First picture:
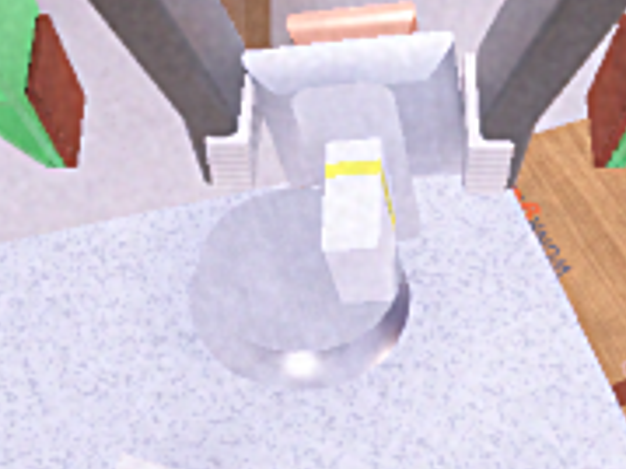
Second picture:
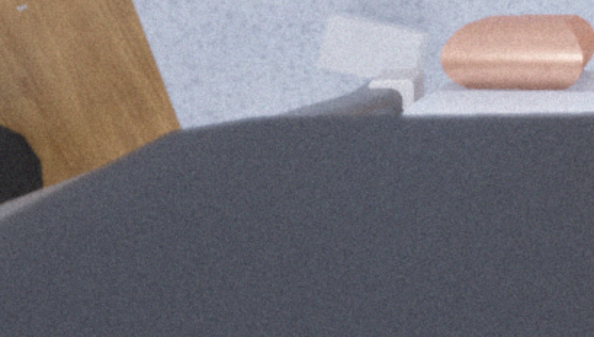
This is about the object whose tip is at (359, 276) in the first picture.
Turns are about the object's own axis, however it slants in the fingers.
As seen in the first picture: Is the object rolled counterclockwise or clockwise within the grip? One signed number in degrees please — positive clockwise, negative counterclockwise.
-9.5

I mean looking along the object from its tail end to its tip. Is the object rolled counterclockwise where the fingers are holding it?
no

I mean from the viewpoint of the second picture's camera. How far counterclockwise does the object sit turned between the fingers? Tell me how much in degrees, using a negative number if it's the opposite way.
-9.5
